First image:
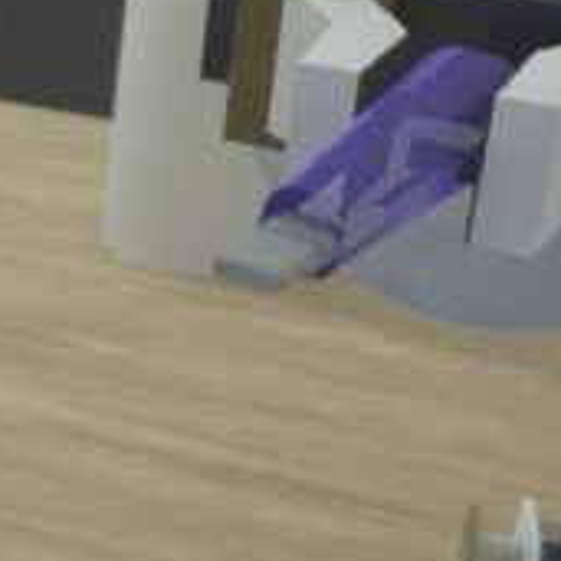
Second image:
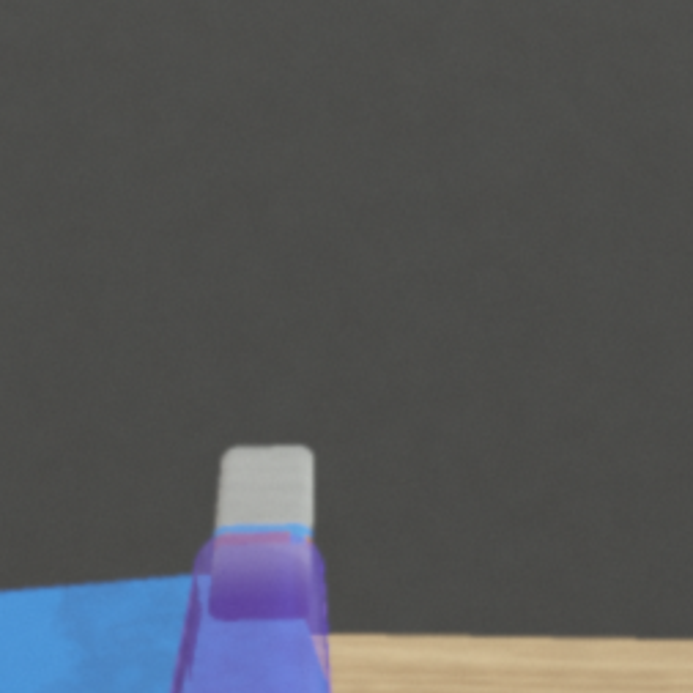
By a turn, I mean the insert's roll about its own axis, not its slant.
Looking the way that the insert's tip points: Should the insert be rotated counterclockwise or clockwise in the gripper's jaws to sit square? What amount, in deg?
clockwise, 5 degrees
